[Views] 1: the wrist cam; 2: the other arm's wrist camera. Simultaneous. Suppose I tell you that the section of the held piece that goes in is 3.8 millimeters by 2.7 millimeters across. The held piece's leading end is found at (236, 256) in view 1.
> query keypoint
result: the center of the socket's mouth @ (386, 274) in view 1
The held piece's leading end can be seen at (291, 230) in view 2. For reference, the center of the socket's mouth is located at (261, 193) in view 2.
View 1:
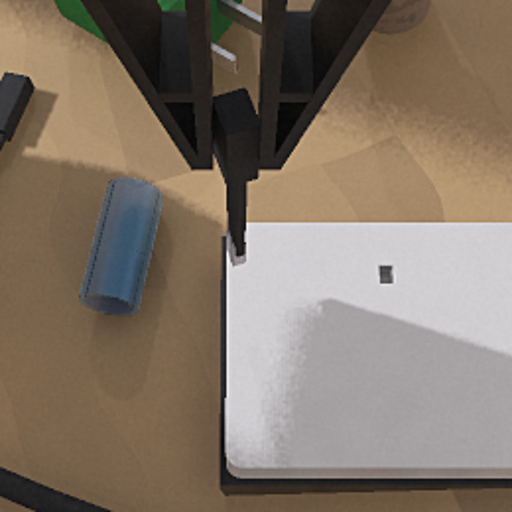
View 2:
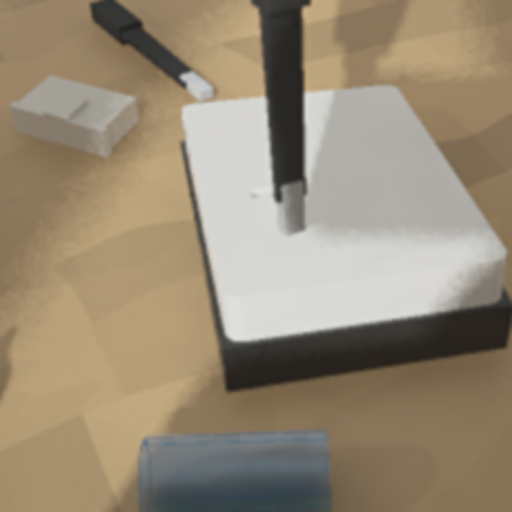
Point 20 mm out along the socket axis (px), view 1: (400, 233)
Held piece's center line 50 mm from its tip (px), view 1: (236, 126)
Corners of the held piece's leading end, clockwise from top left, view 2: (278, 230), (297, 223), (305, 230), (285, 237)
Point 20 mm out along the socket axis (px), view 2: (255, 99)
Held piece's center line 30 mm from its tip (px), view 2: (283, 57)
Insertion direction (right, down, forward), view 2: [-0.01, 0.79, 0.62]
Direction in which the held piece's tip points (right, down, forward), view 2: [-0.01, 0.79, 0.62]
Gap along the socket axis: 10.6 mm
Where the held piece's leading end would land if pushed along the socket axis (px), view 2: (294, 281)
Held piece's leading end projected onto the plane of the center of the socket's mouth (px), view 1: (236, 277)

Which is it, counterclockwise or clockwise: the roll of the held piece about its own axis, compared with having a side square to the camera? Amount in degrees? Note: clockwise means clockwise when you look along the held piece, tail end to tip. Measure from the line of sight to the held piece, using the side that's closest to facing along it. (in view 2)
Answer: Unclear from this view: probably between 22° counterclockwise and 67° counterclockwise. I'd look again from closer, or from another side.

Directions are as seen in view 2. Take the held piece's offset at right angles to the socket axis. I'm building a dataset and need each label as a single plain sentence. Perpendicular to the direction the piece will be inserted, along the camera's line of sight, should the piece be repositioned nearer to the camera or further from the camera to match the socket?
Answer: It should be repositioned further from the camera.

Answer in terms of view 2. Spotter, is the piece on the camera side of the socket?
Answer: Yes

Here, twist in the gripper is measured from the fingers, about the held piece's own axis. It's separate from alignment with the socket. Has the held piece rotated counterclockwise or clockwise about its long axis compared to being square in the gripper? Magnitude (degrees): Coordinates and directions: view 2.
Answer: Can't tell exactly from this view: probably between 4° clockwise and 24° counterclockwise. A closer look or another angle would help.

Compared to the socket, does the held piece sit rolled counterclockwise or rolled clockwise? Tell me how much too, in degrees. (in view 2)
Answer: Hard to tell from this view: probably between 11° counterclockwise and 39° counterclockwise. I'd look again from closer, or from another side.

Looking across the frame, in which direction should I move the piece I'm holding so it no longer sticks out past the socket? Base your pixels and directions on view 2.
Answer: To the left.

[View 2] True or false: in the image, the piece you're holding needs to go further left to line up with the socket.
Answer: True
